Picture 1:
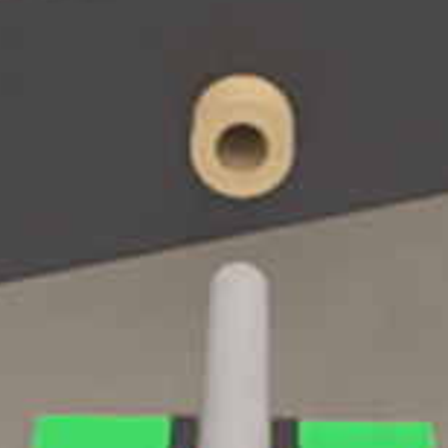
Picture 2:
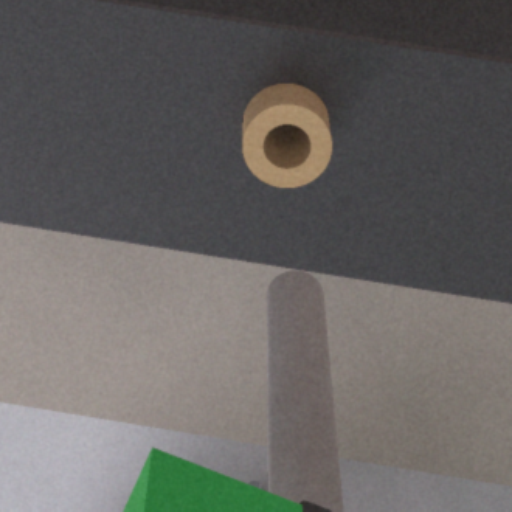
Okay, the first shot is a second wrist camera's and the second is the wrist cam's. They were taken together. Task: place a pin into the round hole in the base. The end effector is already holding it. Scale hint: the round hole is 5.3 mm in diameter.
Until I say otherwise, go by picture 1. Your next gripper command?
It's lined up and straight, so slide it straight in.
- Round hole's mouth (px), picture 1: (242, 148)
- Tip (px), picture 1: (238, 290)
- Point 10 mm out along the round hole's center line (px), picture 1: (241, 183)
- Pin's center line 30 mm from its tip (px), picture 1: (234, 440)
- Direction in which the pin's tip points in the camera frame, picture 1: [0.00, -0.45, 0.89]
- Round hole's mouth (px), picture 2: (287, 146)
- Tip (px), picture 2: (295, 296)
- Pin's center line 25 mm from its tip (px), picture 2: (303, 460)
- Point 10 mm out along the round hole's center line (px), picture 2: (288, 180)
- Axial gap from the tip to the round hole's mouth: 36.5 mm
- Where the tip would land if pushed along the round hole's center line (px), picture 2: (287, 146)
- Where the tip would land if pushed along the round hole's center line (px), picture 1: (241, 148)
